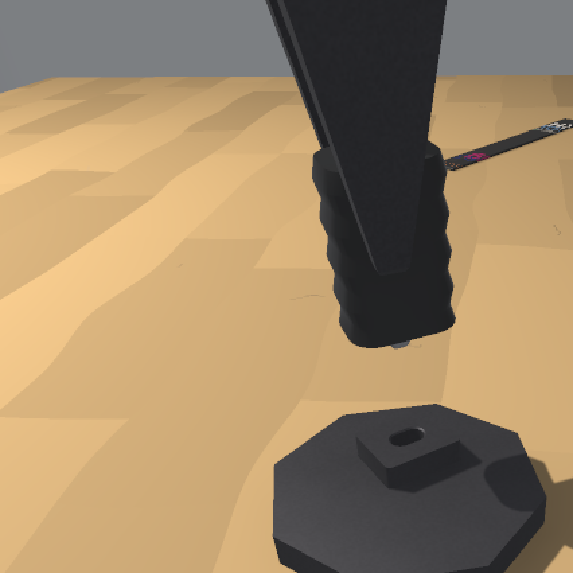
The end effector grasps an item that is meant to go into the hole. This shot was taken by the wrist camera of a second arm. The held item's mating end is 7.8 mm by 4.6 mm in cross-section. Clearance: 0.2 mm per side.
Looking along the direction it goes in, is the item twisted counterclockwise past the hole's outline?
No.

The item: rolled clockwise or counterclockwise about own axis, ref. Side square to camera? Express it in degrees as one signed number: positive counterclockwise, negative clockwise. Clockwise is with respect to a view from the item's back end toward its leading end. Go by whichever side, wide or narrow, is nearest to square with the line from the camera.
16

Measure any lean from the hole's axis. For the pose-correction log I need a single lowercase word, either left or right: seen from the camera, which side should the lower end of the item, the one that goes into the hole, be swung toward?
left

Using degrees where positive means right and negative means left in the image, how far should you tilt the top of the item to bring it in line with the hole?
2°
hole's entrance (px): [407, 436]
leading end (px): [400, 345]
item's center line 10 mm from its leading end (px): [394, 300]
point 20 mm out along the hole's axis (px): [401, 358]
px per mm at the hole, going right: 4.4
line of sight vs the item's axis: 60 deg
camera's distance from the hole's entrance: 15.2 cm
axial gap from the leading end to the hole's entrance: 23.1 mm
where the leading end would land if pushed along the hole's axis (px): [407, 436]
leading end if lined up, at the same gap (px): [400, 345]
